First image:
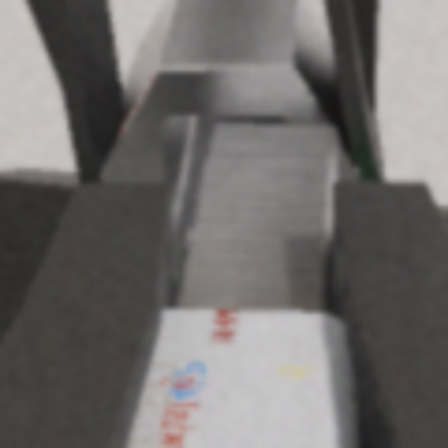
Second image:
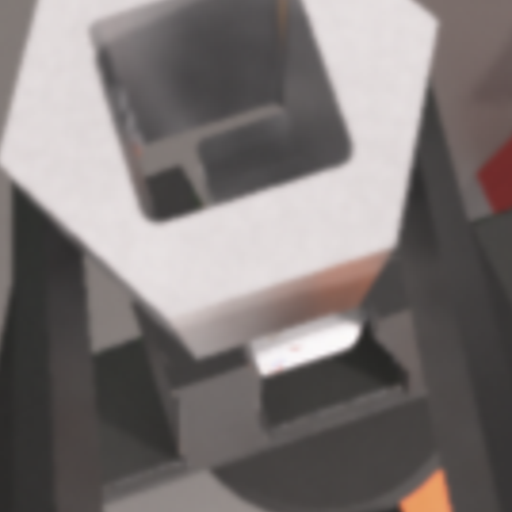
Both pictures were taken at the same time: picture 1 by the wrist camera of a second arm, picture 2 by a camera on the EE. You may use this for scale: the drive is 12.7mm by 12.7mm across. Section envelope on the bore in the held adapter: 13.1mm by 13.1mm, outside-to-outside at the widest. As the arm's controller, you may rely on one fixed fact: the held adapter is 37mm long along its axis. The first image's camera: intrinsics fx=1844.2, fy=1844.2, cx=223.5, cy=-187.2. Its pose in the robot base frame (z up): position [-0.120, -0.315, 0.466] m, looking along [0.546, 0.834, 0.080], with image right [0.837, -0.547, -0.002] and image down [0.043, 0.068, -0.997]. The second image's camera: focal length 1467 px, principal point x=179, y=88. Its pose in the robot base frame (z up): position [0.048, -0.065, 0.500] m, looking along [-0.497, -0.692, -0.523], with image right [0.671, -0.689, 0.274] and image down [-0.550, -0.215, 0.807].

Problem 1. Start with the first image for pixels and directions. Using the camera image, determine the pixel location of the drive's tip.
x=274, y=184
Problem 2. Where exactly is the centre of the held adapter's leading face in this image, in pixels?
x=228, y=176
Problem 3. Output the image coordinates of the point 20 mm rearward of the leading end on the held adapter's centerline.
x=239, y=103
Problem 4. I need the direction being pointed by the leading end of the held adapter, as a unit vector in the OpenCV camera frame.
[-0.06, 0.22, -0.97]
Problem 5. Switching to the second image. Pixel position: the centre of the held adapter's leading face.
x=232, y=197
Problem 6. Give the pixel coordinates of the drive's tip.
x=287, y=186
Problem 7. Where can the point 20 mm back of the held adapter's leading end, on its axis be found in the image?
x=225, y=149
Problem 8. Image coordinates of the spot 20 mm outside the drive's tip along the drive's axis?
x=290, y=127
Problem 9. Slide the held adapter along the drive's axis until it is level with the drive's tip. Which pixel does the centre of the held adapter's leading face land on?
x=233, y=202
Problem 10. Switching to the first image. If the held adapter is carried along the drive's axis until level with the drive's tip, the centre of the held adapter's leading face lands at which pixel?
x=226, y=184
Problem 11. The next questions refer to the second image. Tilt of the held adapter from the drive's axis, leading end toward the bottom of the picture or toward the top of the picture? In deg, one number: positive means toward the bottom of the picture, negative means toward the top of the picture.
-2
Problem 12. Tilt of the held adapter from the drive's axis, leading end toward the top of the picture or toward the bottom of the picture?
up
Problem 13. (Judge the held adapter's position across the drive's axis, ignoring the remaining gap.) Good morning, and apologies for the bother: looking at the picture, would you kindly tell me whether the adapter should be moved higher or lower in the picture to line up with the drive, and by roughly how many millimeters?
Higher, by 1.4 mm
